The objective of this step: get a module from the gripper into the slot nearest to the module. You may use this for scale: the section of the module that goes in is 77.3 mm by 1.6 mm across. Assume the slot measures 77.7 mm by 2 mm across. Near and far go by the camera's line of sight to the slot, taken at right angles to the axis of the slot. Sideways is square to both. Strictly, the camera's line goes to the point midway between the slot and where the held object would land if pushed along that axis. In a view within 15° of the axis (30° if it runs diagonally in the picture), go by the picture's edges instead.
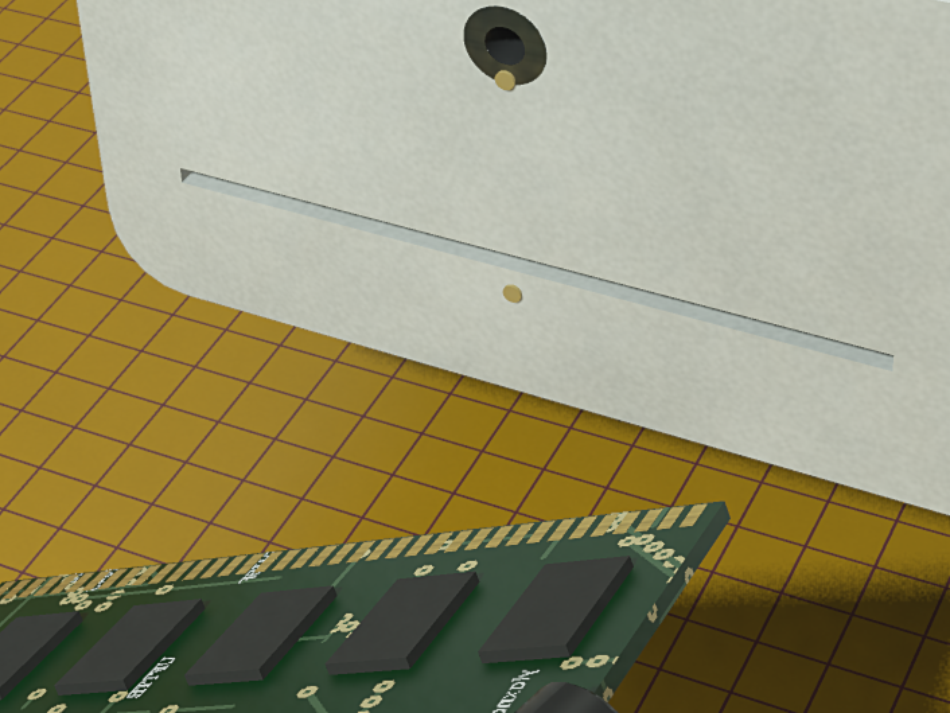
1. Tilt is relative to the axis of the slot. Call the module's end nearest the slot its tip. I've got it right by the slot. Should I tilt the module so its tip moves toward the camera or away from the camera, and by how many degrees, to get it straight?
Tip toward the camera, 11°
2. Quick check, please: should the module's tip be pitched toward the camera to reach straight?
Yes
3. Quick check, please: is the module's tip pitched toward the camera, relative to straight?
No
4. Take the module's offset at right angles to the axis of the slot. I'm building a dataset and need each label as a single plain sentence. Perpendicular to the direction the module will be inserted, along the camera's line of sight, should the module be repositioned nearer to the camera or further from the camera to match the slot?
It should be repositioned nearer to the camera.
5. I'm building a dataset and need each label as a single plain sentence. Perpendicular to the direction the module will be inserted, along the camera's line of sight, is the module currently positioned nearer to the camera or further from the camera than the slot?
It is positioned further from the camera.
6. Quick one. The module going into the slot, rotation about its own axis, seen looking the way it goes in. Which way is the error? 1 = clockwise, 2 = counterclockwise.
2
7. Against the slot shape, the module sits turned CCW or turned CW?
CCW
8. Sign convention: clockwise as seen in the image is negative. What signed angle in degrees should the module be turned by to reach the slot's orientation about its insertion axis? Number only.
-24
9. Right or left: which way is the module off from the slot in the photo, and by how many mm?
Right, 2.5 mm
